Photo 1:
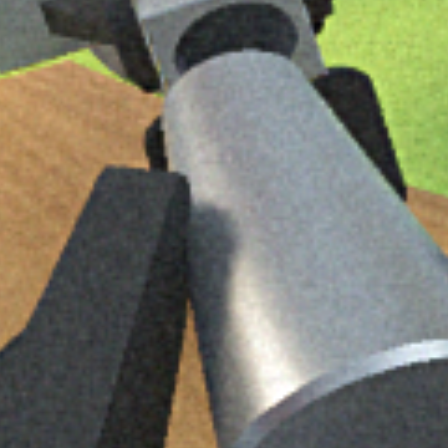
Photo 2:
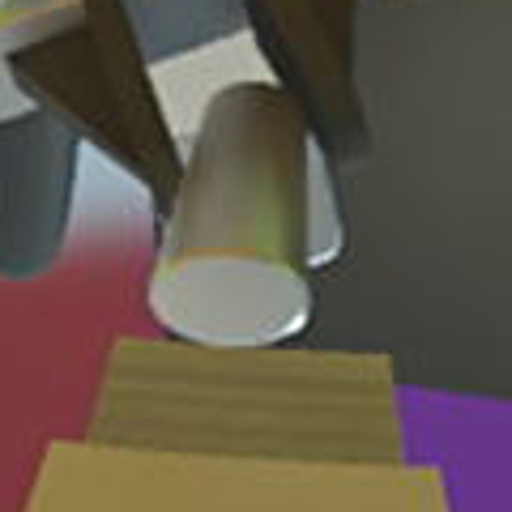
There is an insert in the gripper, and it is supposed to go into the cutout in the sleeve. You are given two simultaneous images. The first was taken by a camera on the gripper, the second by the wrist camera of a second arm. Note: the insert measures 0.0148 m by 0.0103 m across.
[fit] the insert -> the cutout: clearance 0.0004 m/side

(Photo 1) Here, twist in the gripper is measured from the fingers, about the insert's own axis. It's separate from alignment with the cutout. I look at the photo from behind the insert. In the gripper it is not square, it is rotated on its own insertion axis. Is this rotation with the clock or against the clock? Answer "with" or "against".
against

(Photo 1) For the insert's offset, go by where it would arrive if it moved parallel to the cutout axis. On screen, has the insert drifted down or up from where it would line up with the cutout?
Down

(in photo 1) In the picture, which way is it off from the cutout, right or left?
left

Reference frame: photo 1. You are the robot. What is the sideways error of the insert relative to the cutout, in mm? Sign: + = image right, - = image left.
-2.4 mm
